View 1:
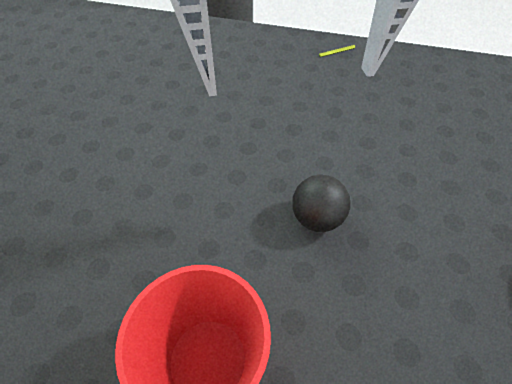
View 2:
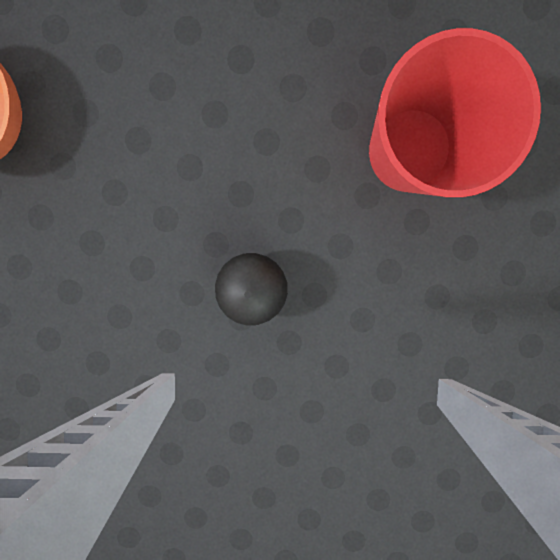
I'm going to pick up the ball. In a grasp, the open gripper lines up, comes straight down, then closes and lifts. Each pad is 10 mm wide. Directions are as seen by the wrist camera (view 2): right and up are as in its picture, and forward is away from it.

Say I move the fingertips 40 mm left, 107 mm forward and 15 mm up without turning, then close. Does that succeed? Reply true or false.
false

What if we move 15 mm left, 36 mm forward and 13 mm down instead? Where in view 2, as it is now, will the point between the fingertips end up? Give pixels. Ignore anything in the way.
(269, 392)

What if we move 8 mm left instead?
(283, 389)
